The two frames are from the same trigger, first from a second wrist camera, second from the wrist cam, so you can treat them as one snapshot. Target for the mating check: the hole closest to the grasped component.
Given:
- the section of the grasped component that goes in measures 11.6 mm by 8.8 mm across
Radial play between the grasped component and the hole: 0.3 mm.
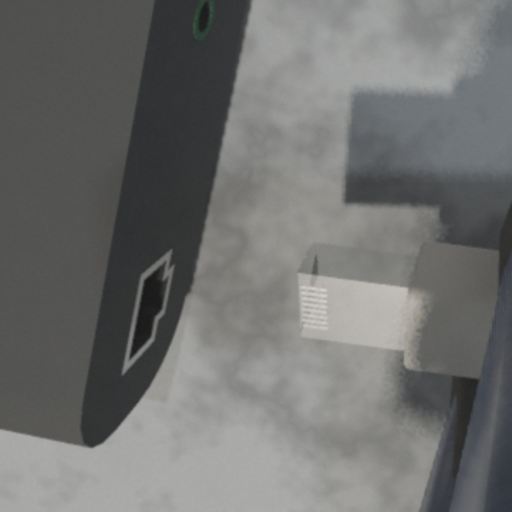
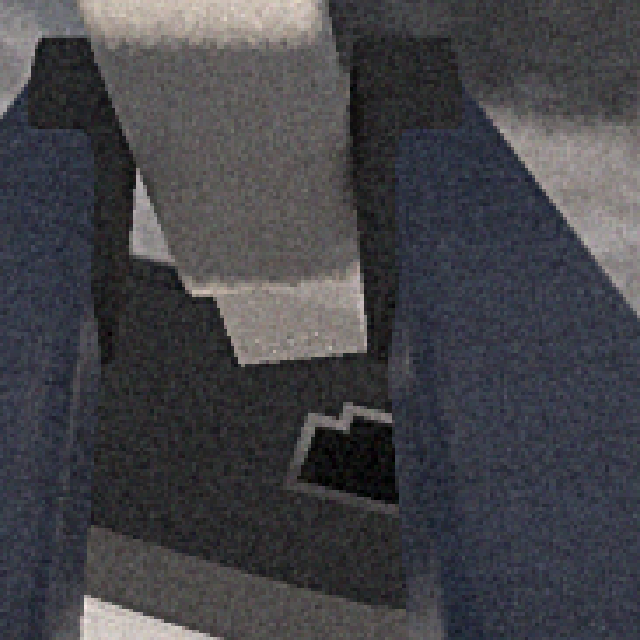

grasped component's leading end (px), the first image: [305, 289]
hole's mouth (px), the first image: [147, 309]
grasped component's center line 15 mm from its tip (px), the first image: [412, 303]
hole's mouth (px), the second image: [363, 466]
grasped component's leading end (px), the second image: [302, 329]
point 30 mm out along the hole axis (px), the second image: [383, 298]
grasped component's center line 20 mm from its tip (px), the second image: [265, 200]
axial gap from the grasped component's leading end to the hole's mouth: 19.6 mm
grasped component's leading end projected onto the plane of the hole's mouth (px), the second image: [299, 433]
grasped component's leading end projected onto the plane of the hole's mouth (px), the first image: [163, 254]
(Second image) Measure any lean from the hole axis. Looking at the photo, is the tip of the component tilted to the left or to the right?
To the right.
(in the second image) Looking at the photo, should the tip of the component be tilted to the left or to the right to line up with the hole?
To the left.
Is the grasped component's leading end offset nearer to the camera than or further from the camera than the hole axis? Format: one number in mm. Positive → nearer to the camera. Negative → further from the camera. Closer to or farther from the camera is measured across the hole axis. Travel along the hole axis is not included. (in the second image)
-3.4
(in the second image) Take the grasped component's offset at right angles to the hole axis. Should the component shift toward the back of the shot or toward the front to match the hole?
Toward the front
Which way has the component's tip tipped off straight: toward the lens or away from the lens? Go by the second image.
Away from the lens, by 3°.
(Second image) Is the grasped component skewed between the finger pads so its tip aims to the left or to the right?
right
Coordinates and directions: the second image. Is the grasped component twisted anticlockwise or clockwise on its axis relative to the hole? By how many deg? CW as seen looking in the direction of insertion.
19° anticlockwise
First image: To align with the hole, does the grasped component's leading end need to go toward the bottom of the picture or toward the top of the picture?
down
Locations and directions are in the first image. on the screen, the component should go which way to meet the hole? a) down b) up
a
